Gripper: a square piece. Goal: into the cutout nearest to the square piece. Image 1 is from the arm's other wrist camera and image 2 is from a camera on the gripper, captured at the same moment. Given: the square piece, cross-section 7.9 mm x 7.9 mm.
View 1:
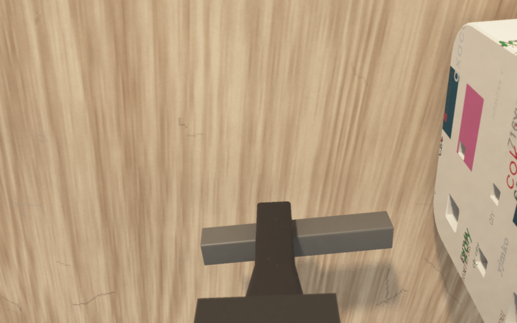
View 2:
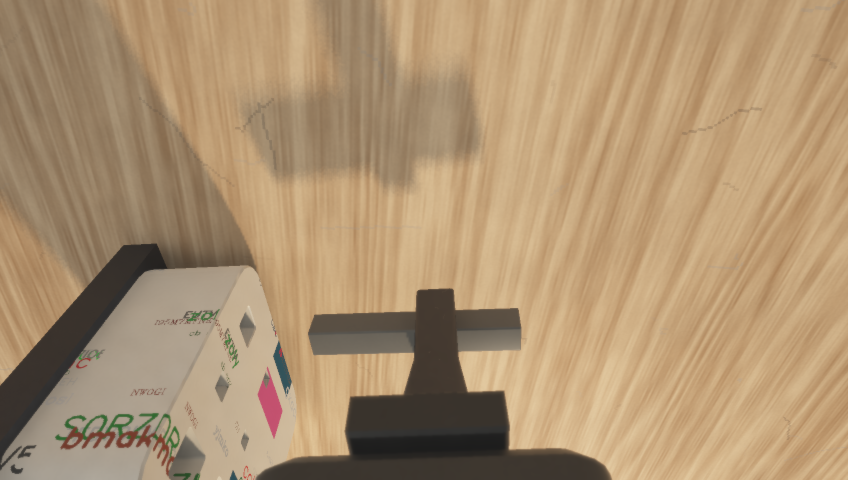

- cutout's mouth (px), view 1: (452, 213)
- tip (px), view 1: (389, 229)
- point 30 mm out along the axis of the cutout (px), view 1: (349, 219)
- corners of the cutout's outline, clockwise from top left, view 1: (449, 193), (459, 210), (455, 232), (445, 215)
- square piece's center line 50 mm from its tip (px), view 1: (215, 245)
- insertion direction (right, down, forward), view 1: [1.00, -0.07, -0.03]
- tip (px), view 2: (313, 334)
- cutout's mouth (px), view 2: (248, 326)
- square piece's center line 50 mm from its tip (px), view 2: (505, 329)
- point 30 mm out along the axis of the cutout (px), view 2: (356, 322)
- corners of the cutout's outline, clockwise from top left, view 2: (248, 305), (256, 327), (247, 348), (239, 325)
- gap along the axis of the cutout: 19.4 mm
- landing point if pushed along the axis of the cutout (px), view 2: (242, 337)
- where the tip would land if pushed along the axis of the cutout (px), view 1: (457, 224)
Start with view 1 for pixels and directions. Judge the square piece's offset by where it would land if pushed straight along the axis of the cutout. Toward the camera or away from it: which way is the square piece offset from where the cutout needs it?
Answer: Toward
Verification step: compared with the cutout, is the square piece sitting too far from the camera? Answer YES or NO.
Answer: NO
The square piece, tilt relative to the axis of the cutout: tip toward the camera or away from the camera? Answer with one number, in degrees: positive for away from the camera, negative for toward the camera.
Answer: 1
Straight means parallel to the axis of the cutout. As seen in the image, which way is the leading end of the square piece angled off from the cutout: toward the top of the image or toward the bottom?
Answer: top
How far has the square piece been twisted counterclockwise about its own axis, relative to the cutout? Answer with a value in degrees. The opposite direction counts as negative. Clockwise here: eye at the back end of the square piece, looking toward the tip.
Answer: -2
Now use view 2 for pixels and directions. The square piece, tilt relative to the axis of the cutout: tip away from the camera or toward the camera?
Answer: away
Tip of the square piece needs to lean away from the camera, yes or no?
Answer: No
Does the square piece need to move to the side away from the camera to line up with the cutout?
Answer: Yes
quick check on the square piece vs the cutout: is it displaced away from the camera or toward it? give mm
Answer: toward the camera, 4.0 mm
